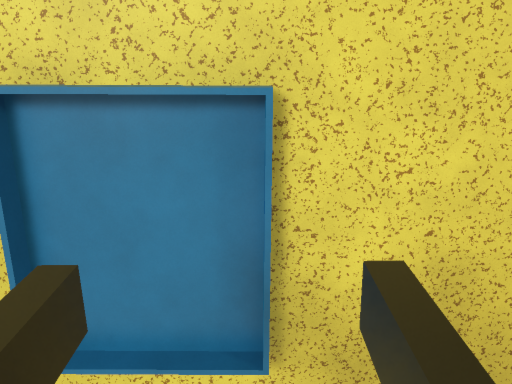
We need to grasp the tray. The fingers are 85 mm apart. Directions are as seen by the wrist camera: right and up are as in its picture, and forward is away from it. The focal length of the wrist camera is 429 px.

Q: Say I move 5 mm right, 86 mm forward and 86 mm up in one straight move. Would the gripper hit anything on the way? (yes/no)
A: no
